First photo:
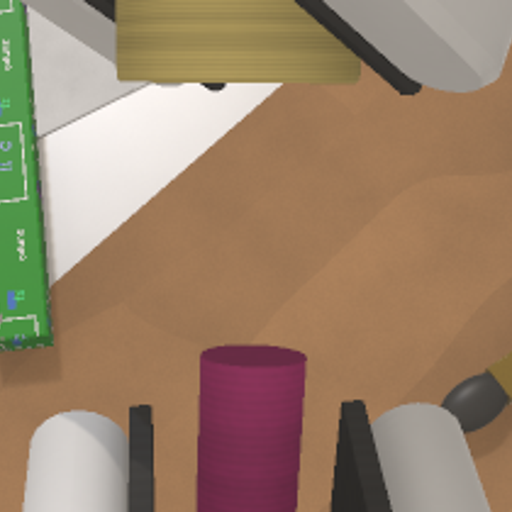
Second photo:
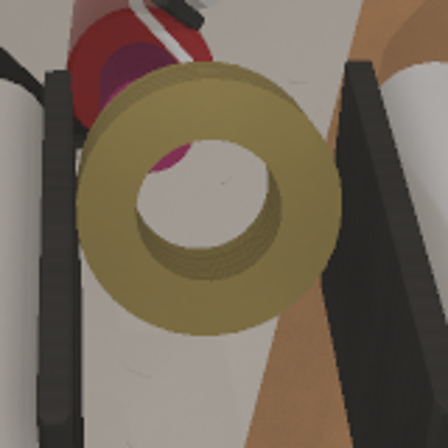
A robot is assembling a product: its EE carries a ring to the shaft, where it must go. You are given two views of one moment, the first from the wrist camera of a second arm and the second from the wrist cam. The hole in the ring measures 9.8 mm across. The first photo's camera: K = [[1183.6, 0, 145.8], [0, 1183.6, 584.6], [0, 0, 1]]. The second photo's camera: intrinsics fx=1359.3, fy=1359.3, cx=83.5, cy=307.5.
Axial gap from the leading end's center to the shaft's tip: 19.7 mm
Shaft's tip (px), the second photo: (148, 125)
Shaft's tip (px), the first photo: (253, 355)
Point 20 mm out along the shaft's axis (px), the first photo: (266, 78)
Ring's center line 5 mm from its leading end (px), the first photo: (239, 7)
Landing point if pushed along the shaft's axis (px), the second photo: (183, 126)
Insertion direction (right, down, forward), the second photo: [0.01, -0.34, 0.94]
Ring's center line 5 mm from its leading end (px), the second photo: (205, 201)
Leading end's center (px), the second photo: (200, 183)
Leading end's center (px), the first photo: (237, 82)
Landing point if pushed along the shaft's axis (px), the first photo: (226, 348)
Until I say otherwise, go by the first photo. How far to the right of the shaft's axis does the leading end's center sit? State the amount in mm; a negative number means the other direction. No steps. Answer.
-2.1
